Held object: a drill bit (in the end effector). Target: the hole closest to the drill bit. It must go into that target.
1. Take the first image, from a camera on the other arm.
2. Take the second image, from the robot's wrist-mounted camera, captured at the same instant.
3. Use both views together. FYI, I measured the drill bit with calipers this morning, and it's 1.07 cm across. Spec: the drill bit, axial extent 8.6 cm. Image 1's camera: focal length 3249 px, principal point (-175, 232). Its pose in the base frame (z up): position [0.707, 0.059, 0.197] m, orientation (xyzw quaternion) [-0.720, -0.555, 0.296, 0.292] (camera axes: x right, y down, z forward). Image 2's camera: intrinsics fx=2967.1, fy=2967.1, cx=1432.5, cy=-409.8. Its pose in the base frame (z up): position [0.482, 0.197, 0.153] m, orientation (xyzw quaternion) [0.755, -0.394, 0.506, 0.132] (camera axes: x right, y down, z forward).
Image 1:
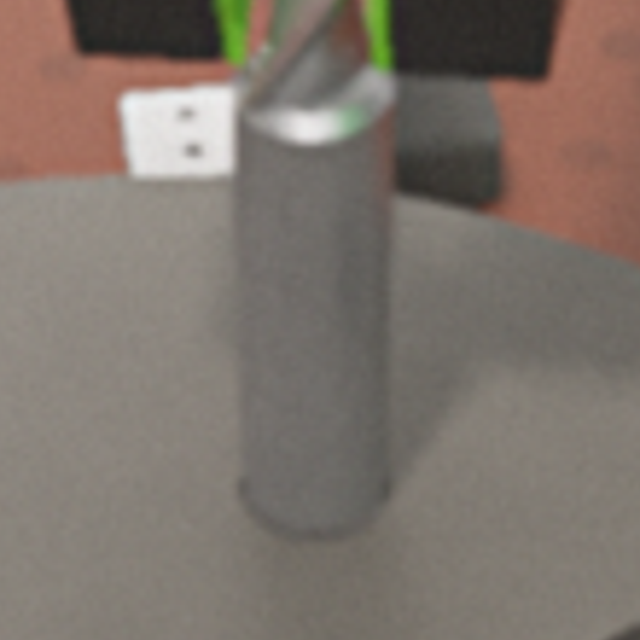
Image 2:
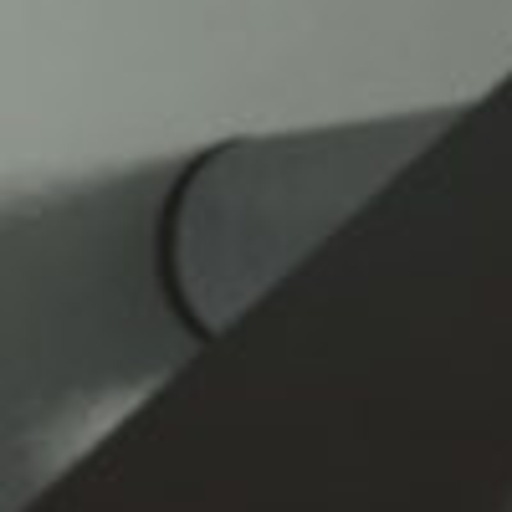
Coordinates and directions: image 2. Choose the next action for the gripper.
It's lined up and straight, so push it straight in.
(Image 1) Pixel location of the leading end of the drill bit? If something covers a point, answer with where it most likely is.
(314, 486)
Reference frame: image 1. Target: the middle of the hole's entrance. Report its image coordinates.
(314, 487)
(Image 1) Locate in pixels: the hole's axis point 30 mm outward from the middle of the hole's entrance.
(312, 175)
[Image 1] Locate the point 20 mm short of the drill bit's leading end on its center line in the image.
(312, 283)
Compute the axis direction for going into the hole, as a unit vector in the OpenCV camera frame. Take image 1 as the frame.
[0.10, 0.75, 0.65]
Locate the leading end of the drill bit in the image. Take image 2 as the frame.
(249, 243)
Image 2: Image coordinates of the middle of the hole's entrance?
(247, 244)
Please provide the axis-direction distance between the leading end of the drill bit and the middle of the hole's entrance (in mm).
0.2
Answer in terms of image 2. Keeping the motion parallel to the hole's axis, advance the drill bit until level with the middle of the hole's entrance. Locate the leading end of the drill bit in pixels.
(247, 244)
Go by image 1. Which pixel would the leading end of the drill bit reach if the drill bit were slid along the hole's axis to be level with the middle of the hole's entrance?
(314, 487)
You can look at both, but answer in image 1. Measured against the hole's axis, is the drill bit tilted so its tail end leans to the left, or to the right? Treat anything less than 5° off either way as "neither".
neither
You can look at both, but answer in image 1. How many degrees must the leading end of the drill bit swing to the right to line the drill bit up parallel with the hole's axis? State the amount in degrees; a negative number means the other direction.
0
